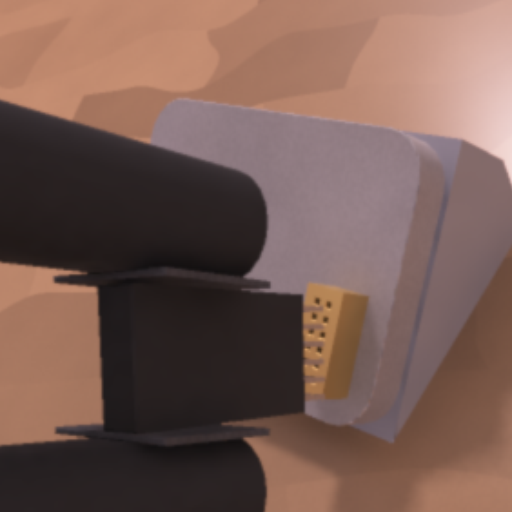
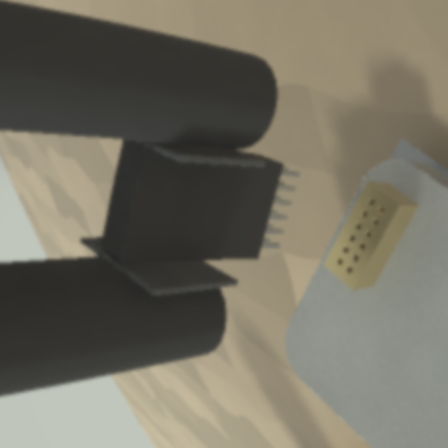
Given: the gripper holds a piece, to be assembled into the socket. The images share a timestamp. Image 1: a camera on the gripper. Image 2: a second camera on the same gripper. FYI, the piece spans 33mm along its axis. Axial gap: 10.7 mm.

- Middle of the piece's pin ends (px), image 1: [315, 352]
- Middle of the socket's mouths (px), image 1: [314, 340]
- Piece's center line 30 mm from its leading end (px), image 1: [139, 358]
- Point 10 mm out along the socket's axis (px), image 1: [270, 338]
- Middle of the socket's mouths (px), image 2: [359, 236]
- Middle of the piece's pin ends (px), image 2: [282, 207]
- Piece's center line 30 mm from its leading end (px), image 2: [138, 198]
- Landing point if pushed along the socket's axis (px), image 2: [321, 207]
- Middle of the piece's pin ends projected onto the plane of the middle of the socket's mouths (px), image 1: [361, 354]
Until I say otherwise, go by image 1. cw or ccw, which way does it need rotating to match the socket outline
cw
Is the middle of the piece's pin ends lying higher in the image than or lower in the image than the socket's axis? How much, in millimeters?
Lower, 2 mm
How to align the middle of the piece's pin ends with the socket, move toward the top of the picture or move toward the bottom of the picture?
Up
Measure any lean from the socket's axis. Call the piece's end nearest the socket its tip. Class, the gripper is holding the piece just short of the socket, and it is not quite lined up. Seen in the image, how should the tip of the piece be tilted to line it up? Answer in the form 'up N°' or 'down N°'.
down 2°
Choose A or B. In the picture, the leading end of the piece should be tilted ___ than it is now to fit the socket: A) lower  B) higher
A
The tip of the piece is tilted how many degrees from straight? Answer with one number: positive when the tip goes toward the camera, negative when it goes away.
-2°
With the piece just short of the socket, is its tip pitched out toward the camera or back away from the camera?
Back away from the camera
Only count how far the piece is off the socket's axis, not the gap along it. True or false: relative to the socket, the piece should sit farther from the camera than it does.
True
